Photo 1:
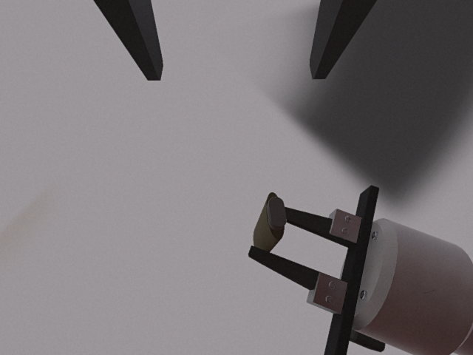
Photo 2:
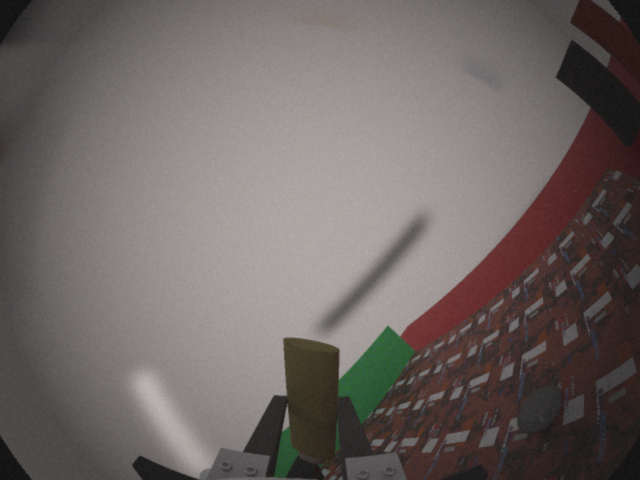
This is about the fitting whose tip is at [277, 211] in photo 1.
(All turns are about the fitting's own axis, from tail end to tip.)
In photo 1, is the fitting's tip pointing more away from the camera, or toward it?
toward

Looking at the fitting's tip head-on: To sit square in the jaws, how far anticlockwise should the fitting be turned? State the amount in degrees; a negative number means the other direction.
-26
